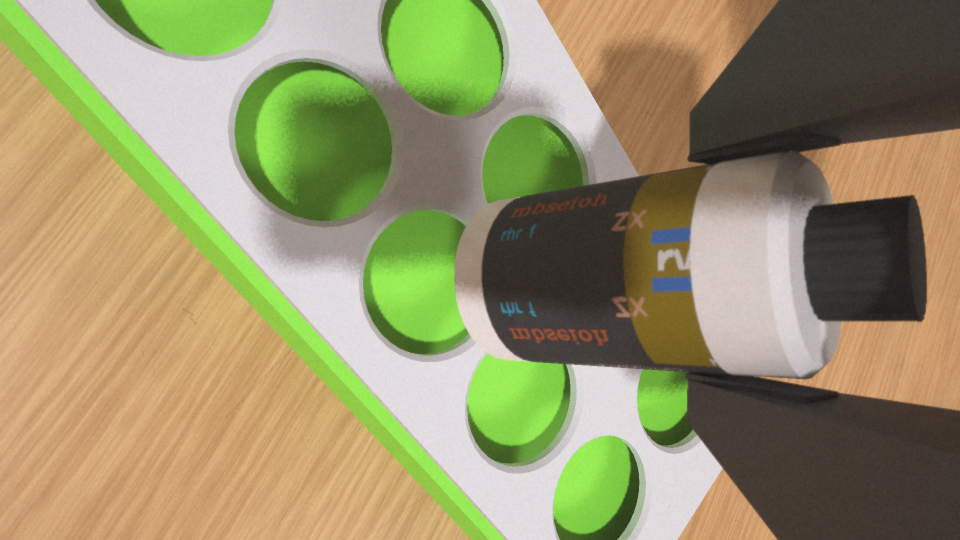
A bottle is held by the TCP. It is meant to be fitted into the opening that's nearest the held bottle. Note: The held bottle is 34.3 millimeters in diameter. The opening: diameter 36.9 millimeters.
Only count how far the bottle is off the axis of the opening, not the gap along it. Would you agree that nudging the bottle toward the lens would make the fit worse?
No

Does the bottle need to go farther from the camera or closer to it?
Closer to the camera, by 3.9 mm.

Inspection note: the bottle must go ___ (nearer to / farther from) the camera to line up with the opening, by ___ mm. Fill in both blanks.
Nearer to, 3.9 mm

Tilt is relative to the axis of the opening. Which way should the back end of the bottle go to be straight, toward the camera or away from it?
Toward the camera, by 17°.

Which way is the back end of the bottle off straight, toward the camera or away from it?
Away from the camera, by 17°.

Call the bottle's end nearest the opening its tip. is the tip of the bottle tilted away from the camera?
no

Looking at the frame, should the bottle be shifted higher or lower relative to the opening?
Lower

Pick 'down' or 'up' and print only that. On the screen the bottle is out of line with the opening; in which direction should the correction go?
down

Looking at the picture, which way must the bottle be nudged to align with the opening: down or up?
Down

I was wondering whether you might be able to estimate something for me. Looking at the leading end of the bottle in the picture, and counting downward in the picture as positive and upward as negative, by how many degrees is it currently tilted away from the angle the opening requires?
+5°
